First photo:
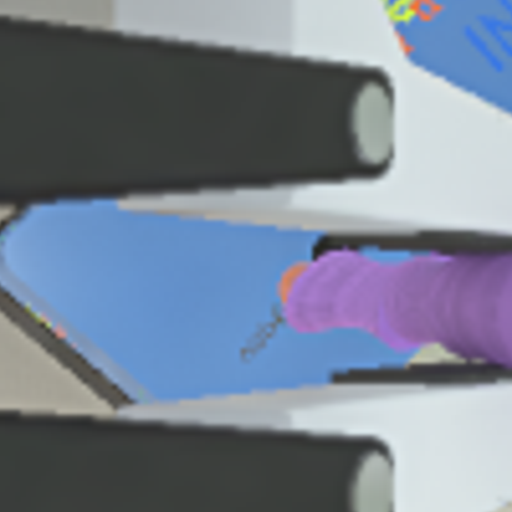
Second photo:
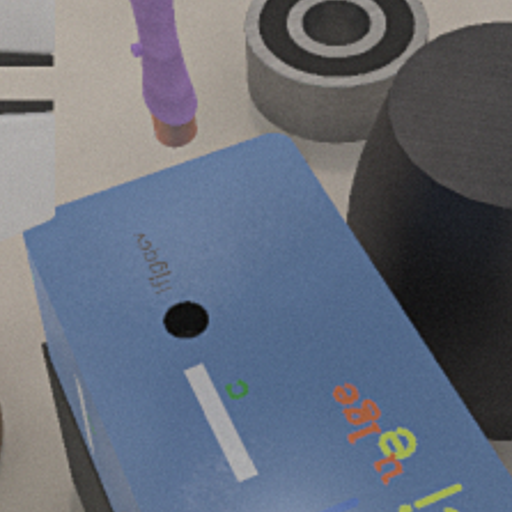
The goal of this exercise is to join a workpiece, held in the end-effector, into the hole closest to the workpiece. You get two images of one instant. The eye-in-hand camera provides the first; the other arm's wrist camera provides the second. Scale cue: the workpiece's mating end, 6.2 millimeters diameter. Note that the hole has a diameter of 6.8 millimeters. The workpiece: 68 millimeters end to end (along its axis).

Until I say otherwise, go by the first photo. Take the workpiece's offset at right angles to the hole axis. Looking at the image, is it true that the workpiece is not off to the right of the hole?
Yes
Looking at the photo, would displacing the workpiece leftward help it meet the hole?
No
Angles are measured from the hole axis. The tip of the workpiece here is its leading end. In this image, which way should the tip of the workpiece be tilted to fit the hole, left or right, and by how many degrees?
Right, 3 degrees
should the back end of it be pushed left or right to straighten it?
left
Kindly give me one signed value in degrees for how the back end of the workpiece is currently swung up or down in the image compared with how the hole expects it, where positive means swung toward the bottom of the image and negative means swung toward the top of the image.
+2°
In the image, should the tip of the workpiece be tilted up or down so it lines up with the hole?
down
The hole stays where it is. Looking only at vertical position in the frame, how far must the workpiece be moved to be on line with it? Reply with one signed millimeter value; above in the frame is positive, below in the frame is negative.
+5.0 mm
